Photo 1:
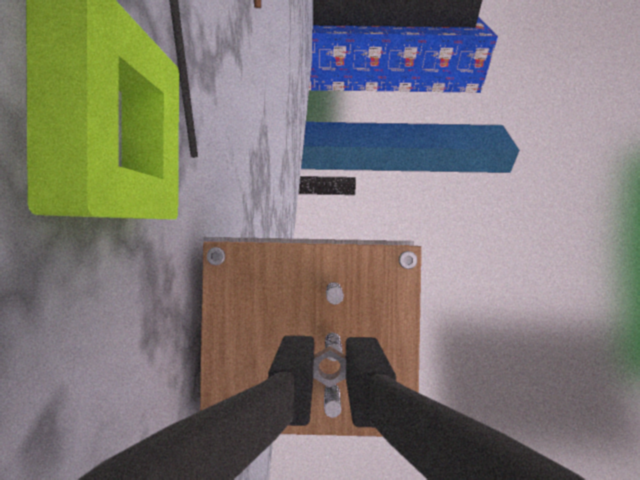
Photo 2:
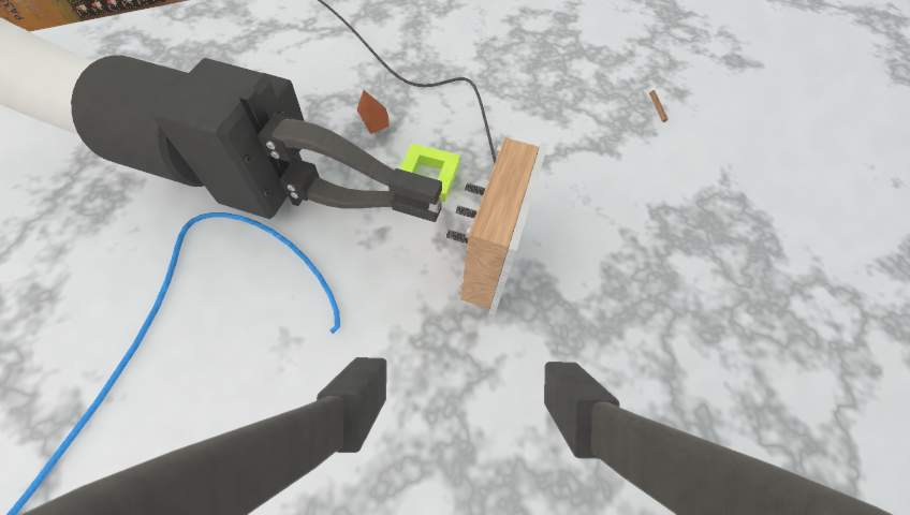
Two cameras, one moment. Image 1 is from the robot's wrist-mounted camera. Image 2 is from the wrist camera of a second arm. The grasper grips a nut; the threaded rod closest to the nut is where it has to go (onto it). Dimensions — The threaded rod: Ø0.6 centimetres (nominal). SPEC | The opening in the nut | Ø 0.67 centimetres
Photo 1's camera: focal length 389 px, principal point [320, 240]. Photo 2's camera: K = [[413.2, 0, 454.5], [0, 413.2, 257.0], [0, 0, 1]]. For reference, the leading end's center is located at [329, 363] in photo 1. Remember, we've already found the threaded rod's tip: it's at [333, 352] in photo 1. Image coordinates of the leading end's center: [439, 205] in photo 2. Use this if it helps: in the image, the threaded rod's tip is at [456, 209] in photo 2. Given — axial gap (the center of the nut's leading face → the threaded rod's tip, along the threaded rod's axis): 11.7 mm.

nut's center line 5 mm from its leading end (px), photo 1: [329, 368]
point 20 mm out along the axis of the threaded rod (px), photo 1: [335, 372]
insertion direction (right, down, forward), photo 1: [0.01, 0.00, 1.00]
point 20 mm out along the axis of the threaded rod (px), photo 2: [426, 200]
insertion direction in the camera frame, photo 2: [0.95, 0.29, -0.12]
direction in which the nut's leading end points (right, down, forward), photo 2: [0.95, 0.29, -0.12]
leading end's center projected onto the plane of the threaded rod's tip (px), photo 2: [456, 210]
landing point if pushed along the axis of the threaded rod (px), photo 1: [329, 352]
